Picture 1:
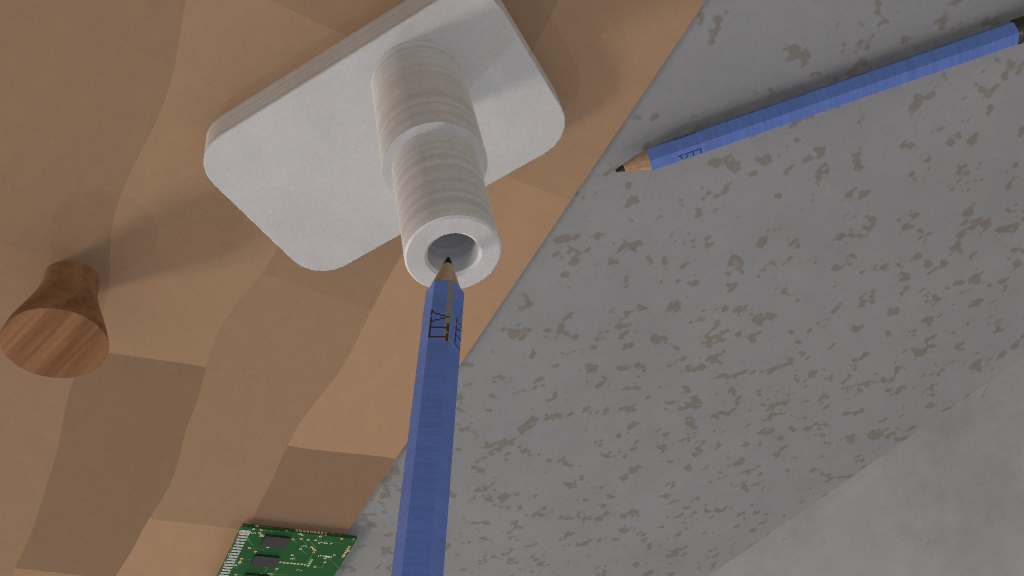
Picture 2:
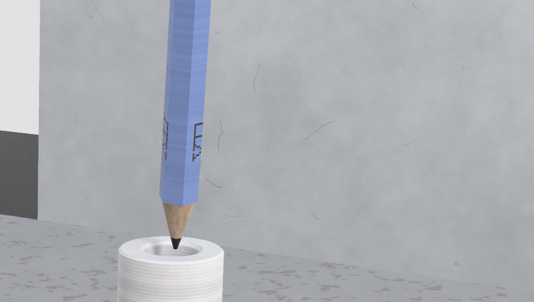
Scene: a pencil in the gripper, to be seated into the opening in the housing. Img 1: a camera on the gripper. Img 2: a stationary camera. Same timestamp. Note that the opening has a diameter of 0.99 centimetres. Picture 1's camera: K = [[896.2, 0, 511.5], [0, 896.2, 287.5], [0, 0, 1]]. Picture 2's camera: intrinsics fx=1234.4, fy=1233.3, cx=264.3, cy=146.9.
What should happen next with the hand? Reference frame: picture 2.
Swing the pencil's tail end 11° farther from the camera, pivoting on its leading end. Then slide it straight in.
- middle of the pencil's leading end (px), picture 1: (448, 258)
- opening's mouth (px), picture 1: (453, 255)
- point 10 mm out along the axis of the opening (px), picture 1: (460, 289)
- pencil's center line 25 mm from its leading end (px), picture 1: (439, 351)
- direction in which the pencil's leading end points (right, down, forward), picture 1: [0.01, -0.67, 0.75]
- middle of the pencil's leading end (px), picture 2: (175, 248)
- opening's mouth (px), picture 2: (171, 248)
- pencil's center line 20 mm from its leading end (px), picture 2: (181, 144)
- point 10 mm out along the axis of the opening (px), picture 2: (173, 194)
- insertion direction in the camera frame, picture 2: [-0.04, 0.98, 0.17]
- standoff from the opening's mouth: 0 mm
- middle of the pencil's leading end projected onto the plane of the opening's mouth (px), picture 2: (175, 249)
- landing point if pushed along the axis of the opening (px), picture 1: (448, 257)
